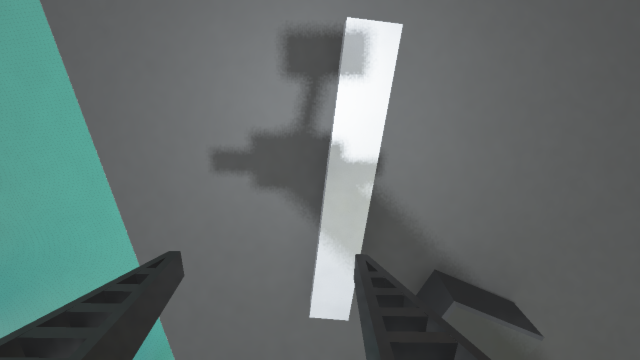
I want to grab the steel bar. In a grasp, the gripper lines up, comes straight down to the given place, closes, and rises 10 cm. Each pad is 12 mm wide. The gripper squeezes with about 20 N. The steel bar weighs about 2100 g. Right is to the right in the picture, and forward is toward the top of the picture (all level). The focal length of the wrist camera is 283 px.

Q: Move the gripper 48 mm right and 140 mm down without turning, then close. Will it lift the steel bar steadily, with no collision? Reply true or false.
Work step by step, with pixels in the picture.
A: Open fingertips: (307, 168) and (389, 169)
Their height above the table: 13 mm
Way in: clear.
The fingers overlap it by 11 mm from their tips.
Width at the pads: 42 mm
Once gripped, the pads press on it about 5° from head-on.
Weight: about 2100 g
Center of mass: (346, 192), 23 mm horizontally from the middle of where it's gripped
That's more twist than the pads can resist.
Answer: false

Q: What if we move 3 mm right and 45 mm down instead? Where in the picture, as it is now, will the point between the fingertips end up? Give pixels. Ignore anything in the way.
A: (286, 216)

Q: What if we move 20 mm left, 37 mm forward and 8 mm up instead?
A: (202, 191)
